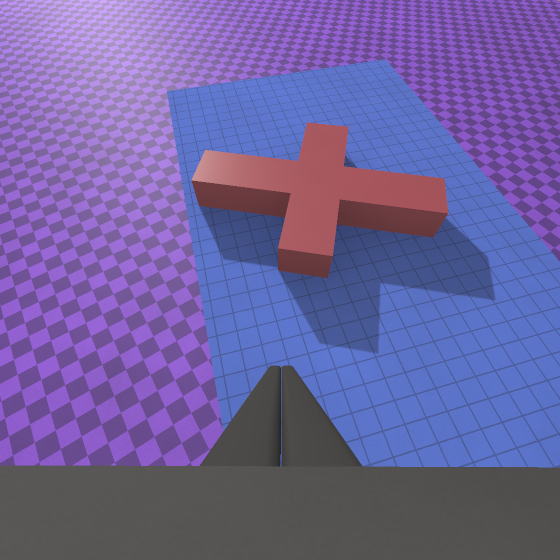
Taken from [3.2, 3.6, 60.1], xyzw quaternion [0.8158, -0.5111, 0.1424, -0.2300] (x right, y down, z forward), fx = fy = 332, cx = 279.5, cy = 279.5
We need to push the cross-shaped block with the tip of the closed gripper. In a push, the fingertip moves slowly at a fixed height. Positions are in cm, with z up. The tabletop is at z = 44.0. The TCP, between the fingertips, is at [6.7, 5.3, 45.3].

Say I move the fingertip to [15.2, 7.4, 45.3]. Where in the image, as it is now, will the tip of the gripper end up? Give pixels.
[312, 229]

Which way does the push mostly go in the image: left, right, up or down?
up

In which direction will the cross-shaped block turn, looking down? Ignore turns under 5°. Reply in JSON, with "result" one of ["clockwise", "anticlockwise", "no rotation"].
{"result": "no rotation"}
